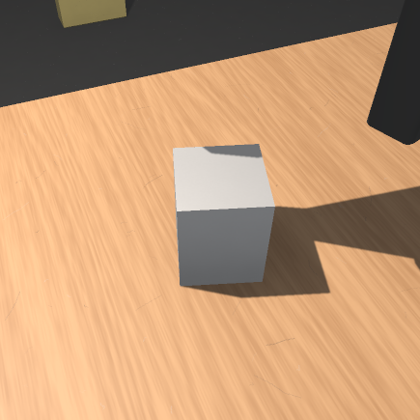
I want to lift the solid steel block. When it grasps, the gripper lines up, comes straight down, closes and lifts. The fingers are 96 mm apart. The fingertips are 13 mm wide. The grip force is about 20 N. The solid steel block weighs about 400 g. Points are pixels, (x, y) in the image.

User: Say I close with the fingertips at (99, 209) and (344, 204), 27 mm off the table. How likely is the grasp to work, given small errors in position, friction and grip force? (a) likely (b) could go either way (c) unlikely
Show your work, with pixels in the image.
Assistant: Way in: clear.
The fingers overlap it by 15 mm from their tips.
Width at the pads: 34 mm
Once gripped, the pads press on it head-on.
Weight: about 400 g
Center of mass: (218, 216), 1 mm horizontally from the middle of where it's gripped
The pads can hold that.
Answer: a
